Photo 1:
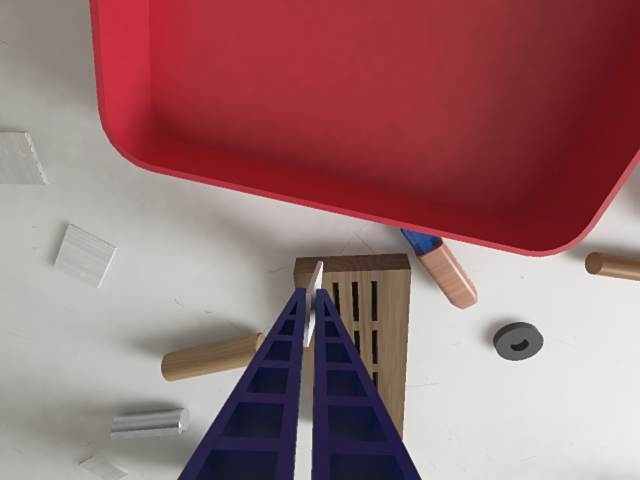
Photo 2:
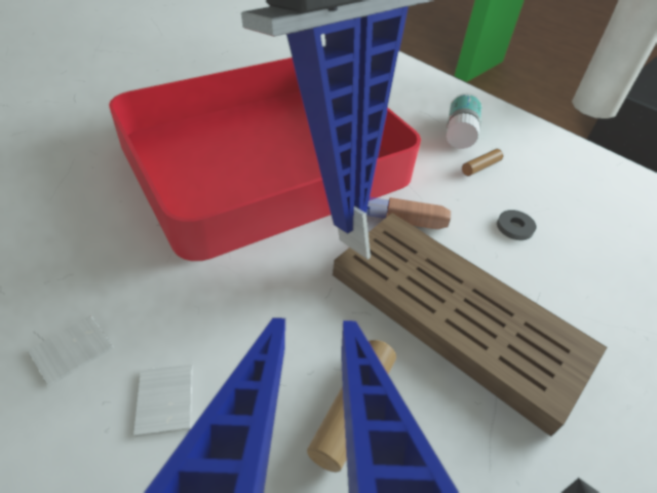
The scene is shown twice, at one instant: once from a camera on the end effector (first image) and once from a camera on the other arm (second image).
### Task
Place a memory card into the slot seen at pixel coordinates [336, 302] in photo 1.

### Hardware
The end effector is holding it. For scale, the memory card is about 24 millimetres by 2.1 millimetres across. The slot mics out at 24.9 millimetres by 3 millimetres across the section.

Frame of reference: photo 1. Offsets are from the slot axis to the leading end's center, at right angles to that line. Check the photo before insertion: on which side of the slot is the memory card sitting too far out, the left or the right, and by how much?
The left, 9.0 mm
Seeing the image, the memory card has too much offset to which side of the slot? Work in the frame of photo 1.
The left
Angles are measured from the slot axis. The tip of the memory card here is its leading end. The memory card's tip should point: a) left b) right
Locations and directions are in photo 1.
a
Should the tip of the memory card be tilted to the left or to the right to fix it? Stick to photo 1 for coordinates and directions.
The tip should be tilted to the left.
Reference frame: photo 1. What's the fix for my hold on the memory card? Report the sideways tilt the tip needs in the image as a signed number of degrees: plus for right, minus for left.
-5°
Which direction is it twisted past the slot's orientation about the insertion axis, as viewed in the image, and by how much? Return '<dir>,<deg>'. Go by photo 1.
clockwise,8
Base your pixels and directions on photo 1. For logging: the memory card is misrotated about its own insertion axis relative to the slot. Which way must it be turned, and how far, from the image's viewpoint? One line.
counterclockwise 8 degrees
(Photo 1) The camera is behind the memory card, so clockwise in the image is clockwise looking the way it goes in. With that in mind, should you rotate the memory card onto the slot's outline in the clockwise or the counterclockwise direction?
Rotate it in the counterclockwise direction.
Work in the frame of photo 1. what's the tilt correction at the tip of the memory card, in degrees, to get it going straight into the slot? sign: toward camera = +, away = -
+11°
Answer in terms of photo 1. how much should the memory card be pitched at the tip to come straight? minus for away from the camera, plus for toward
+11°
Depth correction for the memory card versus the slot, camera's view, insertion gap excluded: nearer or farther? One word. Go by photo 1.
farther
